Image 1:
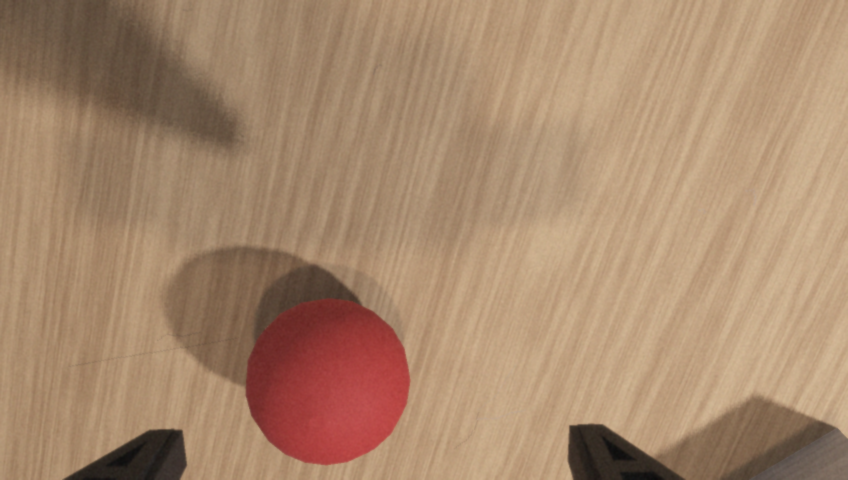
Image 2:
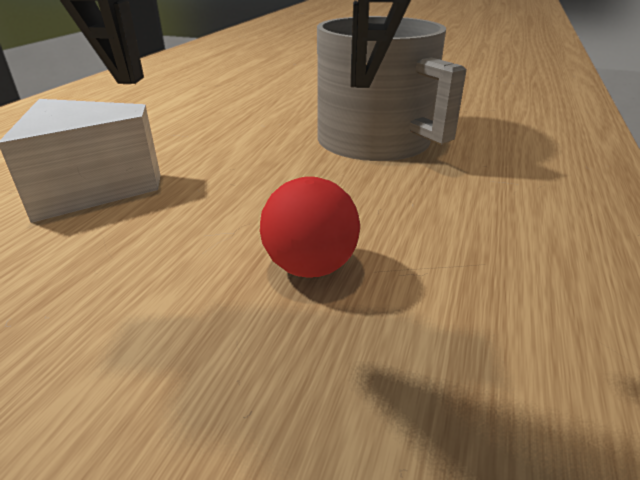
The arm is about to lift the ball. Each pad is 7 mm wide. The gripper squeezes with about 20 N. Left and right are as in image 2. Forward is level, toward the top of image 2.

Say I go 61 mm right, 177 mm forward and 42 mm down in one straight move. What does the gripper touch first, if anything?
The mug
